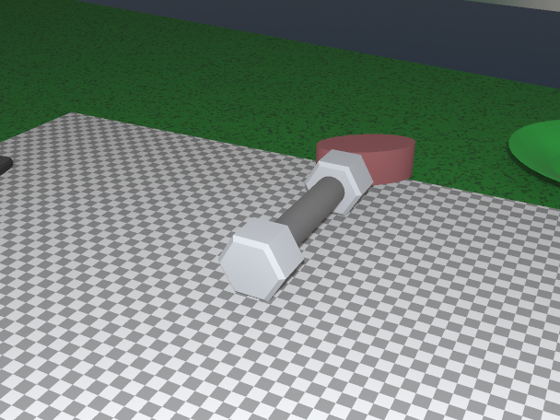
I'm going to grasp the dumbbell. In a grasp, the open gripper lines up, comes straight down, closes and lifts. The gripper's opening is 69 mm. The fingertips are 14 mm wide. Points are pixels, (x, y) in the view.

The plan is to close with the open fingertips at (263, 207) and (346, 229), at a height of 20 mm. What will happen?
It's held firmly, and lifts cleanly.
